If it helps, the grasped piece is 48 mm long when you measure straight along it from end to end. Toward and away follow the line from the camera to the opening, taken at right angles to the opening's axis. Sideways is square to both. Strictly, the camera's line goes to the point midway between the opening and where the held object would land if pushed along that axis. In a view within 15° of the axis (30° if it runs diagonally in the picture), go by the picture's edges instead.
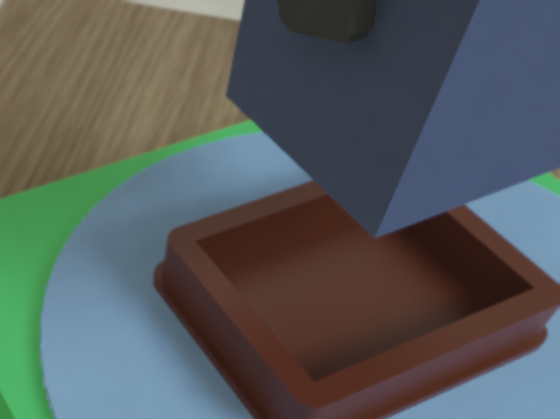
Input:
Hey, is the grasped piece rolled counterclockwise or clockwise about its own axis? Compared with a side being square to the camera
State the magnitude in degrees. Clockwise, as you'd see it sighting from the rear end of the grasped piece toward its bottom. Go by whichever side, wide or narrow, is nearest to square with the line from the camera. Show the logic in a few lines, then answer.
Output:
Across its bottom, its midline runs from (347, 62) to (506, 187)
Square to the camera, that would run from (308, 88) to (542, 154)
So it's rolled about 36° clockwise
Final answer: Clockwise, 36°
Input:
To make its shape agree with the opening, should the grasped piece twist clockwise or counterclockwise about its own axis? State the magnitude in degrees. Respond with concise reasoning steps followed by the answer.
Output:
Across its bottom, its midline runs from (347, 62) to (506, 187)
Matched to the opening, that would run from (347, 62) to (506, 187)
So it's rolled about 0°
Final answer: 0°
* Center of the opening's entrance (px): (360, 263)
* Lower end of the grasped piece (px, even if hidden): (420, 120)
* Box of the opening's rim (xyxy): [195, 169, 534, 381]
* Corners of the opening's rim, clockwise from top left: (195, 240), (397, 169), (534, 288), (314, 381)
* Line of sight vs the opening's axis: 49°
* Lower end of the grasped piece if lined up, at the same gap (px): (423, 121)
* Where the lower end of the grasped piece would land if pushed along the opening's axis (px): (358, 262)
